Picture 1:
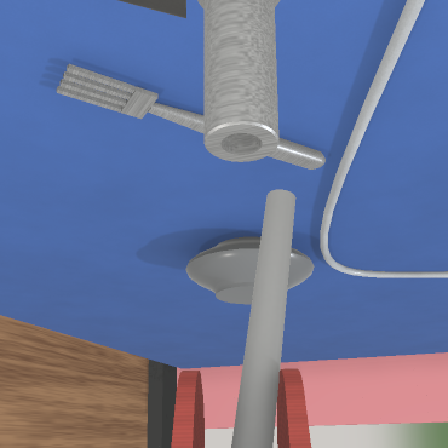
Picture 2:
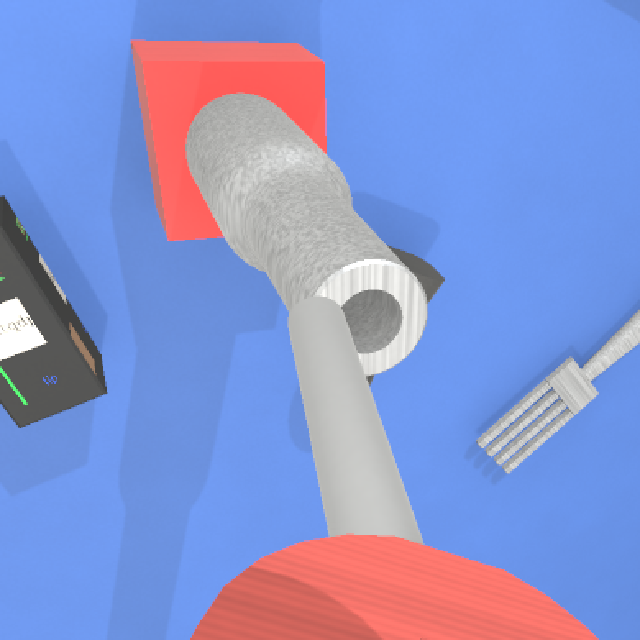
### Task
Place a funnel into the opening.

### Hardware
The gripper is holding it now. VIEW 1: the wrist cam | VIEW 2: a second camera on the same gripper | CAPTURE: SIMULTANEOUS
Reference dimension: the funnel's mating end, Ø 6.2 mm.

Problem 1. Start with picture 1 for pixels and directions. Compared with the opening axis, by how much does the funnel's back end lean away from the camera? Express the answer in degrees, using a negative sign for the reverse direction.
-5.6
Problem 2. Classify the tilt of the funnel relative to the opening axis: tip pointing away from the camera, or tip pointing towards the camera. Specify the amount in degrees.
5.6 degrees away
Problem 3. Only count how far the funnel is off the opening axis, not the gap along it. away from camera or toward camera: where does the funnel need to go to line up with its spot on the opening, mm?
away from camera, 13.6 mm
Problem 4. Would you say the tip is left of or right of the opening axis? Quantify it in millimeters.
7.1 mm right
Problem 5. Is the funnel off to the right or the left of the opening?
It's off to the right.
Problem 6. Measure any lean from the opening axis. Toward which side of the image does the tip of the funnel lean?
Right
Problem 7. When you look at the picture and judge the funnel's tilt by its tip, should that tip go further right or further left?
The tip should go further left.
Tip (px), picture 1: [281, 197]
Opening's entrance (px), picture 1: [241, 144]
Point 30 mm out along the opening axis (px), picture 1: [244, 286]
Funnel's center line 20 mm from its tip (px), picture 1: [268, 306]
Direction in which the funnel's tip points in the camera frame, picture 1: [0.12, -0.94, 0.31]
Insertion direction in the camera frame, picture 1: [-0.02, -0.98, 0.22]
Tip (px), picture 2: [316, 320]
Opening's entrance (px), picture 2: [369, 322]
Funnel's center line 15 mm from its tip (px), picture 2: [346, 430]
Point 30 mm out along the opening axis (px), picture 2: [477, 468]
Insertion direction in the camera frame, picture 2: [-0.41, -0.55, 0.73]
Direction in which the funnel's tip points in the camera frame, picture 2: [-0.28, -0.66, 0.70]
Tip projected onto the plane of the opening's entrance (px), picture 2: [268, 244]
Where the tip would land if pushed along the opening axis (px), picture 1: [278, 102]
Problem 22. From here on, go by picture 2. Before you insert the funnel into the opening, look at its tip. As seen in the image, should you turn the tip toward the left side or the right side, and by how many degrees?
The left side, 8.0 degrees
